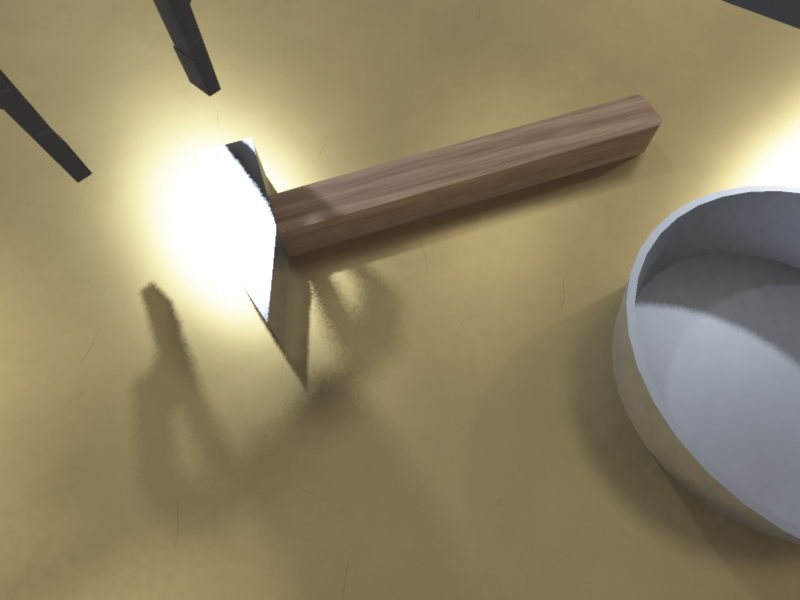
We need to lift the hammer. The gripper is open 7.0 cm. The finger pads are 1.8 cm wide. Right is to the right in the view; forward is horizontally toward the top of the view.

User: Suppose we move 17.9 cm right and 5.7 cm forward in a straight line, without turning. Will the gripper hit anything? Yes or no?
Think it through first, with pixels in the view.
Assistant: Path of the gripper's tip: [144, 125] to [487, 45]
Height above the table: 5.5 cm to 5.5 cm
Nothing is in the way.
Answer: No
